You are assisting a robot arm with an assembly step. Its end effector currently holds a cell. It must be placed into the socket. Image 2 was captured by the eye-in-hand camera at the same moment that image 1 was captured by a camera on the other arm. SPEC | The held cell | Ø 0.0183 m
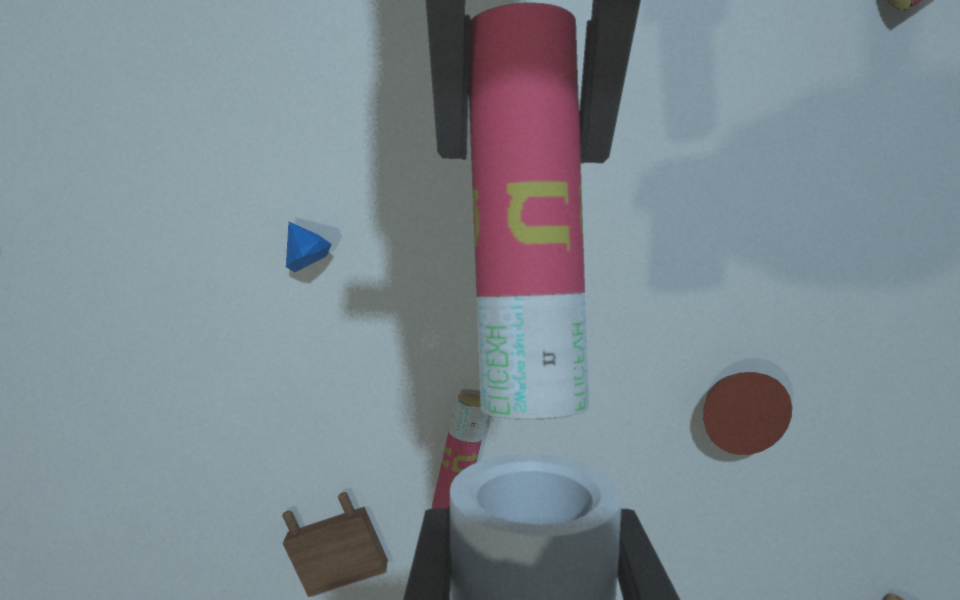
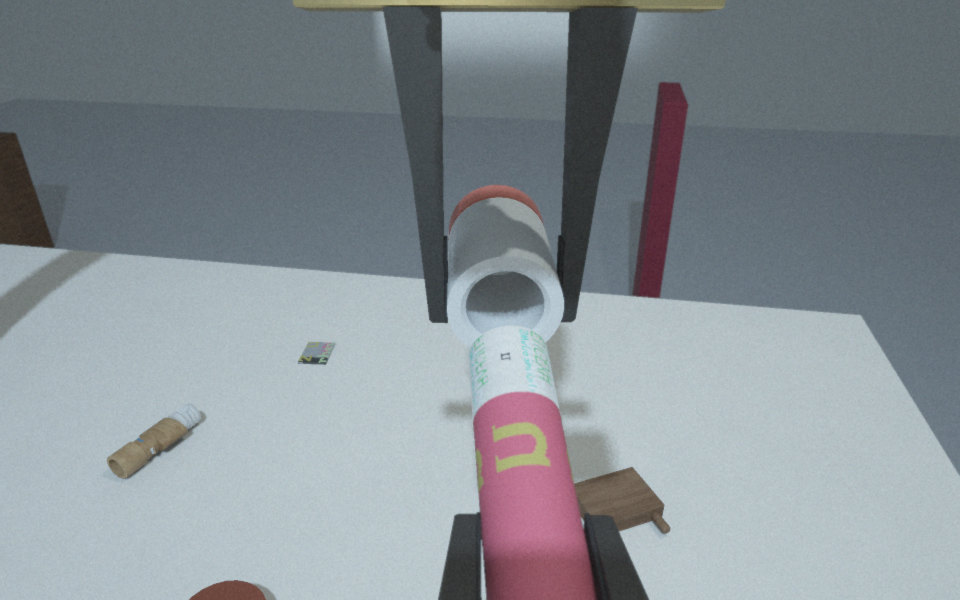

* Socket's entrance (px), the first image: [534, 490]
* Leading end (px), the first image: [534, 410]
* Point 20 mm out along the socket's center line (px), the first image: [537, 376]
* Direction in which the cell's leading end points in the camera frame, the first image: [0.04, 1.00, 0.03]
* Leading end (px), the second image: [507, 353]
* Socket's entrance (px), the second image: [505, 308]
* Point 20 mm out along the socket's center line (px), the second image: [511, 355]
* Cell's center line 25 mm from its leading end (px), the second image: [519, 441]
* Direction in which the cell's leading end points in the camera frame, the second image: [-0.06, -0.66, 0.75]
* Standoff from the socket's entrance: 12 mm
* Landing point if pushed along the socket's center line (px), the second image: [504, 325]
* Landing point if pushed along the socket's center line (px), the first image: [533, 477]
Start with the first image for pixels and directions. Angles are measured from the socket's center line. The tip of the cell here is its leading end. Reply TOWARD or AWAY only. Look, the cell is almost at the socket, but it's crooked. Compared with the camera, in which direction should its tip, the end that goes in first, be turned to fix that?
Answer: AWAY
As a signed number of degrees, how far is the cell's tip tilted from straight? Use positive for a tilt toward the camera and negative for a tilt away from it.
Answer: +10°
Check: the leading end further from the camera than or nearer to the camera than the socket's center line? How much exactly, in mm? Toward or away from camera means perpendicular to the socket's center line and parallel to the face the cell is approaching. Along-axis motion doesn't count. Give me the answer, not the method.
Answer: Further, 5 mm
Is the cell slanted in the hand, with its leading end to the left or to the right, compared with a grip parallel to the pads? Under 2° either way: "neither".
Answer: Right
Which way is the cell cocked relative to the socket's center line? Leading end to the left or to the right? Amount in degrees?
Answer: Right, 3°
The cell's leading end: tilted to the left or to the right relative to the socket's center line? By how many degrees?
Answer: Right, 3°
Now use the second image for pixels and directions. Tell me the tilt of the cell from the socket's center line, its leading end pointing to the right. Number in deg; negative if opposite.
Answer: -1
